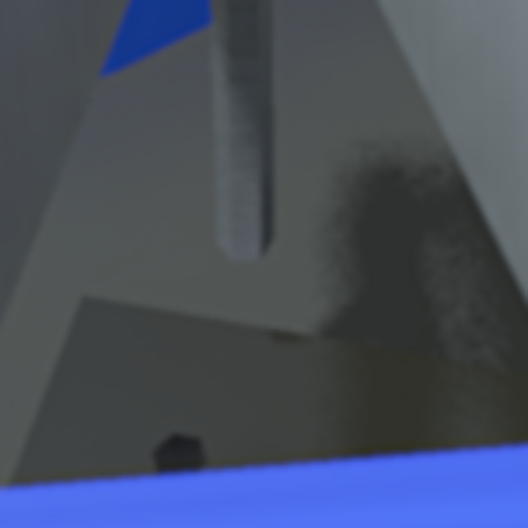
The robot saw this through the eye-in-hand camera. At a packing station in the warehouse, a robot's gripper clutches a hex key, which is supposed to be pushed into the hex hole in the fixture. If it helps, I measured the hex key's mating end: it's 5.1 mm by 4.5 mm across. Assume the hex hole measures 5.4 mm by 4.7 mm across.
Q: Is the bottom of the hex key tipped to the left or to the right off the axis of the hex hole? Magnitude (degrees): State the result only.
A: 0°

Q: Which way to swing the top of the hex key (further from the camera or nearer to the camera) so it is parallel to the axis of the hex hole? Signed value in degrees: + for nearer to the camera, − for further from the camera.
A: 1

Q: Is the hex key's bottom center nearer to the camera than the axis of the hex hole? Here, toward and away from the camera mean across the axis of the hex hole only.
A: no

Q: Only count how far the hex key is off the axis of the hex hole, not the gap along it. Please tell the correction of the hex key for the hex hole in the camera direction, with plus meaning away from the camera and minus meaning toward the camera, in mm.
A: -8 mm

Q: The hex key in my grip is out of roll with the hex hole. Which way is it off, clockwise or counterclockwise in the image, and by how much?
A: Counterclockwise, by 16°.

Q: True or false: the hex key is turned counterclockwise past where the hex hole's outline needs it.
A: True
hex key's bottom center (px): (246, 242)
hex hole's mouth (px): (179, 457)
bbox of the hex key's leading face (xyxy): [219, 222, 272, 263]
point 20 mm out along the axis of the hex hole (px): (171, 319)
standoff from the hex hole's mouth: 19 mm
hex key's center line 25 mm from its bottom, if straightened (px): (240, 48)
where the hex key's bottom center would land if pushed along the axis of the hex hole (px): (249, 372)
